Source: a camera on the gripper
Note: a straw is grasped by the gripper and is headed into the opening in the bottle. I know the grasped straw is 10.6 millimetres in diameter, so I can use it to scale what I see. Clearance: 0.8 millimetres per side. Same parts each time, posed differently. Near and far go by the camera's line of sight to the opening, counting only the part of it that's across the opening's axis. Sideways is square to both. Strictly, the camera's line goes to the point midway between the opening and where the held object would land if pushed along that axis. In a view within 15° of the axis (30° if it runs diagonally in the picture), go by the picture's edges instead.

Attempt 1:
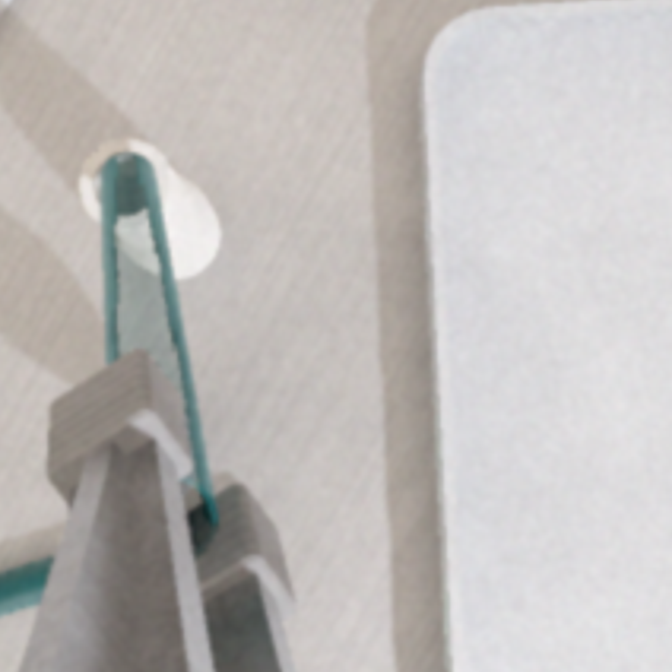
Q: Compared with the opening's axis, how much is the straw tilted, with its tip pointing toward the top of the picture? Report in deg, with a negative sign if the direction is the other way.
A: 24
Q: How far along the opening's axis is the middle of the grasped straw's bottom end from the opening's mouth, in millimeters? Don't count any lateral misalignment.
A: Unclear from nearly end-on: roughly 0 to 21 mm. A look from the side would help.

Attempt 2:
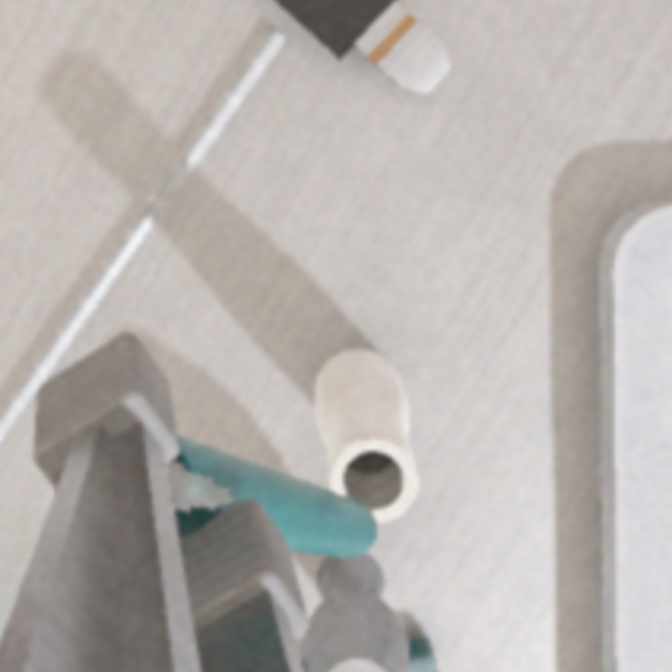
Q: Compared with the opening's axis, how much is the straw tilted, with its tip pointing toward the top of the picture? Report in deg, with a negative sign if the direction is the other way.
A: -17
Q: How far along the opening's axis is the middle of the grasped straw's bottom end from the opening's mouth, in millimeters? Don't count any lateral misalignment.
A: Unclear from nearly end-on: roughly 17 to 47 mm. A look from the side would help.

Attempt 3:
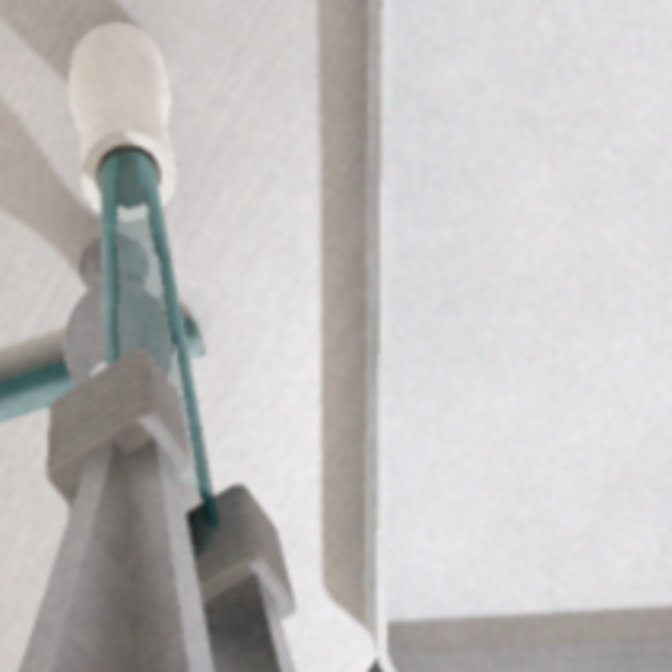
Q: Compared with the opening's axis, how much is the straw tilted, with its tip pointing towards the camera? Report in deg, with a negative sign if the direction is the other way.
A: 0
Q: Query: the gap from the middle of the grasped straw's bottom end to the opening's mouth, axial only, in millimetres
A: 2

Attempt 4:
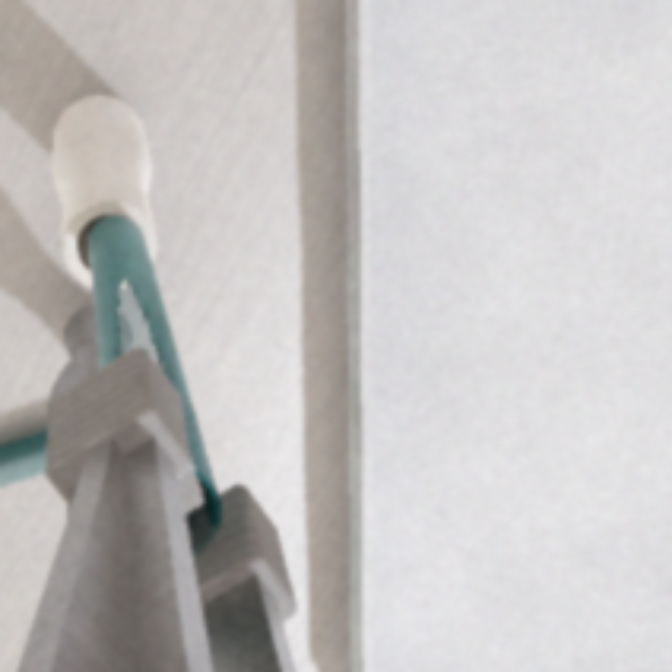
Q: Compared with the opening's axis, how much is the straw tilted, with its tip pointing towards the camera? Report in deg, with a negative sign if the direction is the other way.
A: -3
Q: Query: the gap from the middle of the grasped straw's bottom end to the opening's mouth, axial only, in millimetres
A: 1

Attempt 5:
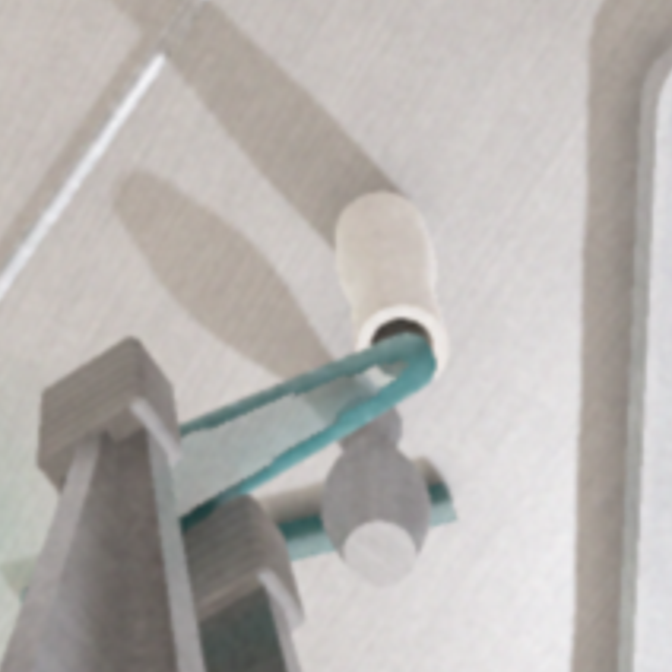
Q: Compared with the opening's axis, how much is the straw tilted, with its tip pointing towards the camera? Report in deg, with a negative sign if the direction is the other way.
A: -14
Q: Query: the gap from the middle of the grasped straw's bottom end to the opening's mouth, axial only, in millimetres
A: 17

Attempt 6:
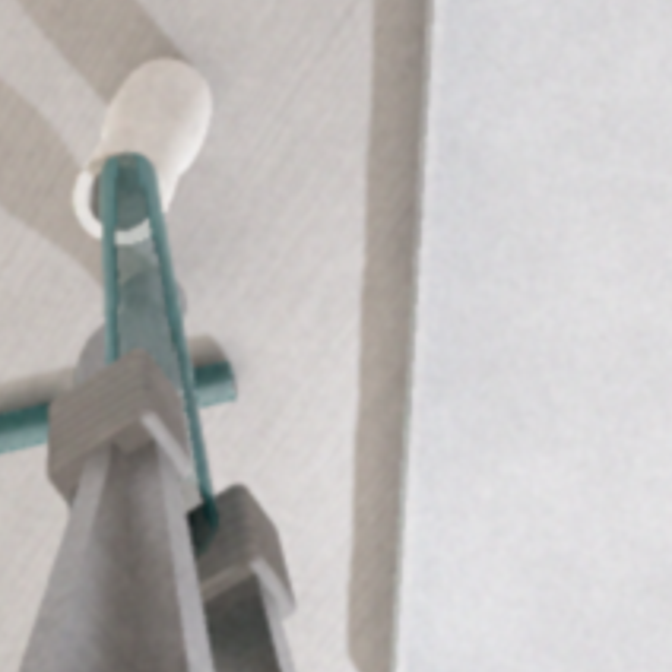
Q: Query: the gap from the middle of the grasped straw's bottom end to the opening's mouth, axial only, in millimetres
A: 1

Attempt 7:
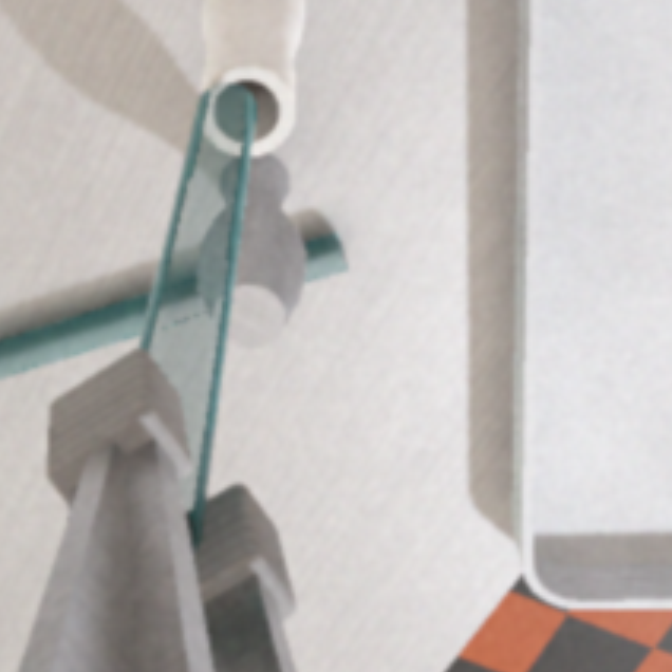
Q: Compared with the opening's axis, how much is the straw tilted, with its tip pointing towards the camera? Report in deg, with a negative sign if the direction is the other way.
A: 1
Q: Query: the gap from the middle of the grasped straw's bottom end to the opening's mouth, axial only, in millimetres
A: 7

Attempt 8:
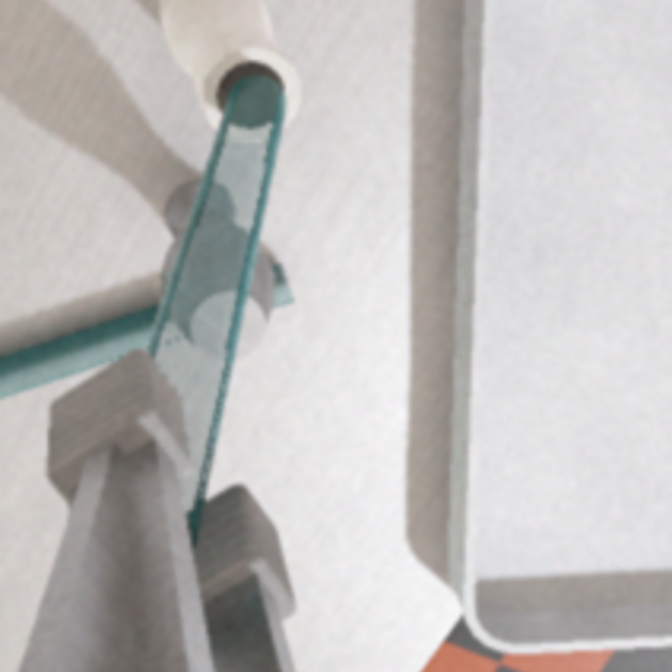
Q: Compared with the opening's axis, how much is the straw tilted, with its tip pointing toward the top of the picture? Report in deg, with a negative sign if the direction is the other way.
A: 7
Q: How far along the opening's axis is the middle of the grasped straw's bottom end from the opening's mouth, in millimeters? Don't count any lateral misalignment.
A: Unclear from nearly end-on: roughly 0 to 15 mm. A look from the side would help.
